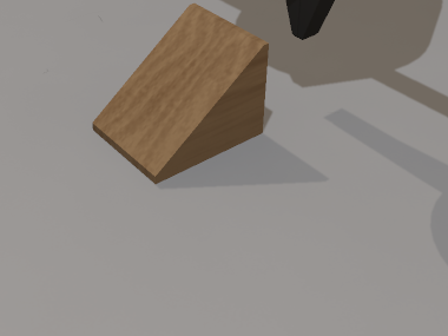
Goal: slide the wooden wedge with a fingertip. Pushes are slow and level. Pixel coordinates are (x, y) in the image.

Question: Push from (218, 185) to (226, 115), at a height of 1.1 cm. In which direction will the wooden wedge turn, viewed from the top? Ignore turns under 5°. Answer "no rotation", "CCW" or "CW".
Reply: CCW
